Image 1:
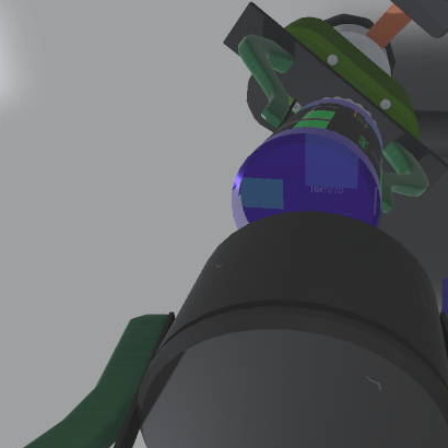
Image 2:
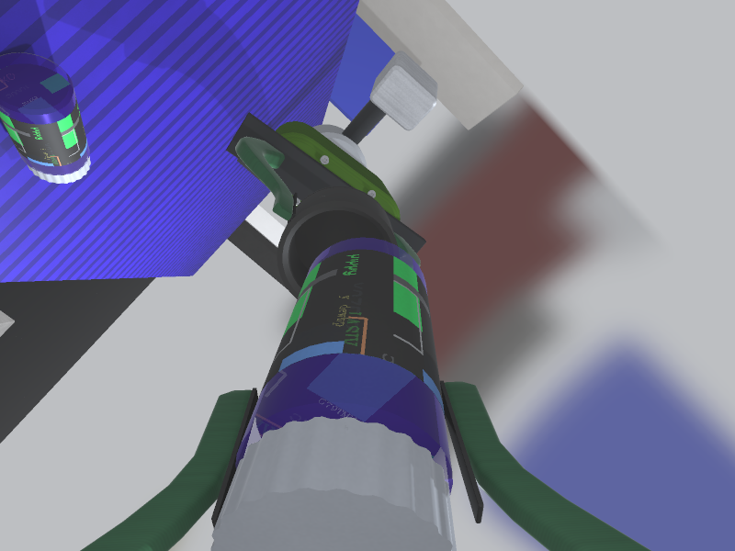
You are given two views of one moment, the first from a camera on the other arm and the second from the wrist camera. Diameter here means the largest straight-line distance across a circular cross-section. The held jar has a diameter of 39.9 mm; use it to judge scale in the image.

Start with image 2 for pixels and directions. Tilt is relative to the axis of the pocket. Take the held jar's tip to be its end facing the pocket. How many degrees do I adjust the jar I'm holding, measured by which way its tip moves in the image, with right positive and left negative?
-6°

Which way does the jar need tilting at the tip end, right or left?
Left

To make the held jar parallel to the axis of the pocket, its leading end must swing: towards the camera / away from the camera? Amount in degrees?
Away, 5°

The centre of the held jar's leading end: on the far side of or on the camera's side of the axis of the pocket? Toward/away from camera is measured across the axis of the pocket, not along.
Camera's side

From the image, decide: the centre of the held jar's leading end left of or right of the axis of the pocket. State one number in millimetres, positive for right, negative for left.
9.8

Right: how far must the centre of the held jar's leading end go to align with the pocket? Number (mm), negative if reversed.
-9.8
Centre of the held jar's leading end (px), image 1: (303, 210)
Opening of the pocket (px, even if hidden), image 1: (315, 317)
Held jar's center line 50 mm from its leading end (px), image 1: (325, 162)
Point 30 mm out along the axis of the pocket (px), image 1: (327, 241)
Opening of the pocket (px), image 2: (338, 261)
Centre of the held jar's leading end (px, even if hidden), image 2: (365, 290)
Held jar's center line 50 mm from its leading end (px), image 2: (352, 403)
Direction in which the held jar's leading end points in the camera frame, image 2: [0.06, -0.48, 0.88]
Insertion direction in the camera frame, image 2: [-0.04, -0.40, 0.92]
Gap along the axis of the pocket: 31.9 mm
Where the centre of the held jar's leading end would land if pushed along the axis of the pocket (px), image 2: (362, 256)
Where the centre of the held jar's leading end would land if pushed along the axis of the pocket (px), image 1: (282, 285)

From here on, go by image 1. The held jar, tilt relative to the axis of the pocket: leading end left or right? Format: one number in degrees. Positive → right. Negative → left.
-3

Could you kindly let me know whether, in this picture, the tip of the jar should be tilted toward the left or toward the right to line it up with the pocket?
The tip should be tilted toward the right.
